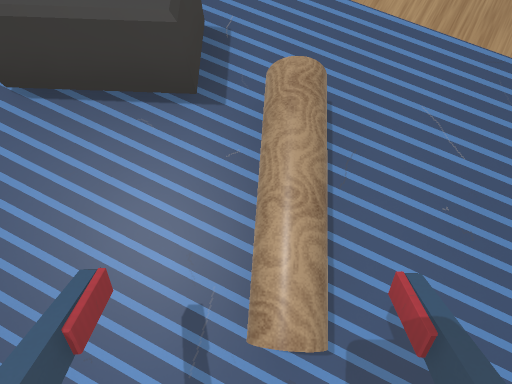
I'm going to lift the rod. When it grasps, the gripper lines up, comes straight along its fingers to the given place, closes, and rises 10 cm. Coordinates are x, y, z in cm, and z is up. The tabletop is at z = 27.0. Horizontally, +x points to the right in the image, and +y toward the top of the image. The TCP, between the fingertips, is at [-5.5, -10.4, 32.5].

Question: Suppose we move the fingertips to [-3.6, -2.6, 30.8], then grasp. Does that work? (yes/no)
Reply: no

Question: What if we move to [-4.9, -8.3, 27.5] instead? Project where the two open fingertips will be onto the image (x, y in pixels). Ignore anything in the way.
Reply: [176, 236] and [349, 239]

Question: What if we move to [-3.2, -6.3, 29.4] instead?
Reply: [211, 184] and [398, 187]

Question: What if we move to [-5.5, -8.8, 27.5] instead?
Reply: [164, 248] and [338, 250]

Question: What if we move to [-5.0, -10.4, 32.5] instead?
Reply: [125, 278] and [405, 282]

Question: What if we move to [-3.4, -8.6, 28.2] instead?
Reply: [207, 242] and [389, 244]

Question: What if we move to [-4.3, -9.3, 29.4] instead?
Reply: [180, 254] and [382, 257]

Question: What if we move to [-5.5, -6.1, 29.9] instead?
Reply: [154, 173] and [348, 176]

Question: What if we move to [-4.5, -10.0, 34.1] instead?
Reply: [124, 257] and [455, 261]
